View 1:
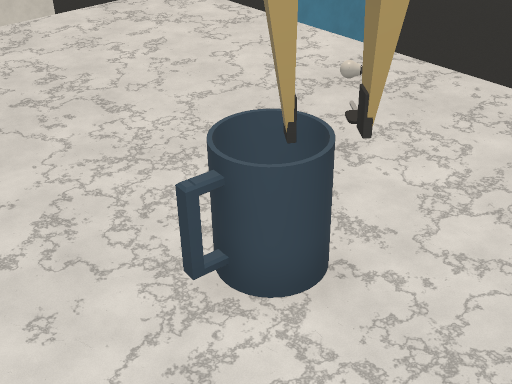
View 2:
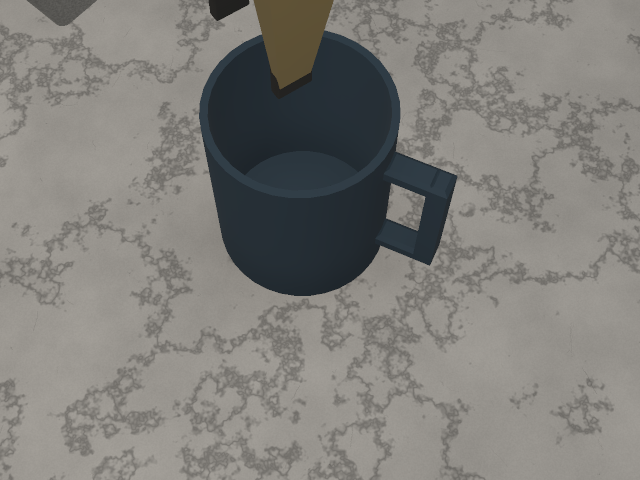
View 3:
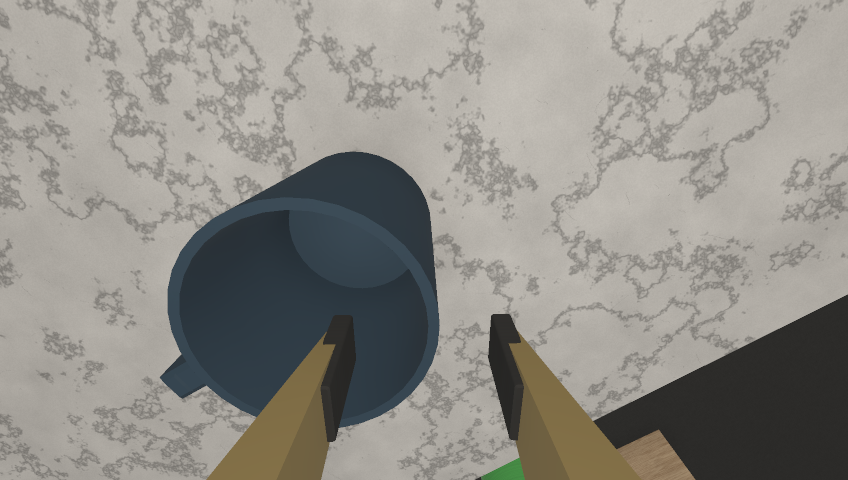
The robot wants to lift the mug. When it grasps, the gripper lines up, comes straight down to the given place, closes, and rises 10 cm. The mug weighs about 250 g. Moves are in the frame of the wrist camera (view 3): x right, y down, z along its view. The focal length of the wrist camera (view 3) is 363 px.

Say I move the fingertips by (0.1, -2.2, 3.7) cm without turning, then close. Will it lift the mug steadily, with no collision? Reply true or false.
true

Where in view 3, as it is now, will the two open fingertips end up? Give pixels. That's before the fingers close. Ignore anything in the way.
(374, 259) and (475, 258)

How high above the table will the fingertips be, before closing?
5.8 cm

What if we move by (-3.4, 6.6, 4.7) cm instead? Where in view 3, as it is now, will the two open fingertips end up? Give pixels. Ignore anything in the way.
(297, 457) and (392, 456)

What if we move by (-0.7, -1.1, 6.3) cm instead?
(365, 280) and (451, 280)

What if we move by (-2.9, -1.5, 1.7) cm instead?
(282, 284) and (399, 283)

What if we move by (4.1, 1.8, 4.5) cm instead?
(467, 351) and (563, 350)

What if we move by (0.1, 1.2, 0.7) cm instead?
(361, 369) and (487, 368)

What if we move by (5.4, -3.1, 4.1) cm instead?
(499, 238) and (597, 237)

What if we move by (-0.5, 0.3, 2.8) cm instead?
(355, 325) and (462, 324)

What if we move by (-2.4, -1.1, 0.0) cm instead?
(276, 301) and (411, 300)
